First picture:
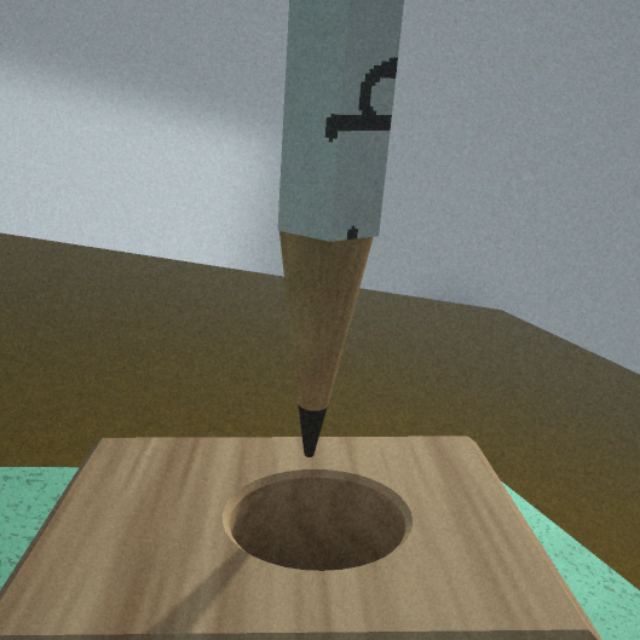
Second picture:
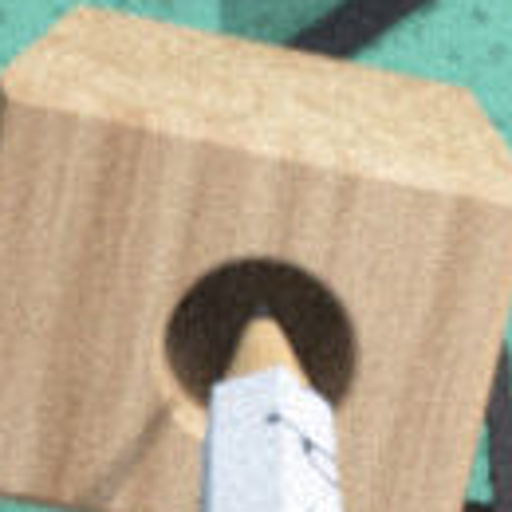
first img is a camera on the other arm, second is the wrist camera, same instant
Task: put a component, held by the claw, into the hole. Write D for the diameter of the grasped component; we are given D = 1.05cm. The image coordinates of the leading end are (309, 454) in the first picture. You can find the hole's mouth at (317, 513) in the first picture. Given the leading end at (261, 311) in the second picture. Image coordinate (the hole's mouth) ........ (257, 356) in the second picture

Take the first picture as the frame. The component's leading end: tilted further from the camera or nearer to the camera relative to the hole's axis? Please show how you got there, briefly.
If it were straight, the component would be seen about 64° from end-on
It's seen about 56° from end-on
Its tail end leans 64 - 56 = 8° nearer to the camera, so its leading end points further from the camera
=> Further
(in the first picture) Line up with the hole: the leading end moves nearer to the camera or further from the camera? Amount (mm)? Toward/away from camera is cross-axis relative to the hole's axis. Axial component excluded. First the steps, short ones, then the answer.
The first picture: leading end at (309, 454), hole at (317, 513)
The second picture: leading end at (261, 311), hole at (257, 356)
Let g be the gap along the axis, d the offset away from the first picture's camera, and s the offset to the right in the first picture
s ≈ -0.9 mm
In the first picture it looks 6.0 mm out along the axis: 0.86 g + 0.5 d = 6.0
In the second picture it looks -4.0 mm out along the axis: 0.24 g - 0.95 d + 0.19 s = -4.0
Solving: g = 4.0 mm, d = 5.1 mm
=> Nearer, 5.1 mm
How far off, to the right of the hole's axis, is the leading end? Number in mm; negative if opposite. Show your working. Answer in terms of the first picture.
Leading end at (309, 454), hole at (317, 513)
Gap along the axis ≈ 4.0 mm
Pushed straight in, it lands at (308, 488)
Its miss has a component of 8.8 px to the left
Scale that way ≈ 9.54 px/mm
Offset = 8.8 / 9.54 = 0.9 mm
=> -0.9
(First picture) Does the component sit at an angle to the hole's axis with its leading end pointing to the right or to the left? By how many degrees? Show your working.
Leading end at (309, 454)
30 mm back along its center line: (330, 174)
If it were straight, that would be at (311, 169)
The difference has a component of 19.4 px to the right
At about 10.65 px/mm, that's 19.4 / 10.65 = 1.8 mm
Its tail end leans asin(1.8 / 30) = 3° that way, so its leading end points to the left
=> Left, 3°
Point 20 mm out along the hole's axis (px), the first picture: (319, 321)
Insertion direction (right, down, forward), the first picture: [0.00, 0.97, 0.23]
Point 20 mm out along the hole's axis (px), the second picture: (254, 413)
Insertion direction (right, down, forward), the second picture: [-0.03, -0.21, 0.98]
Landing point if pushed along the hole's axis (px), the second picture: (261, 301)
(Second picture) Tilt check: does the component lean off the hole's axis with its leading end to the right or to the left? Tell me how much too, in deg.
Left, 1°
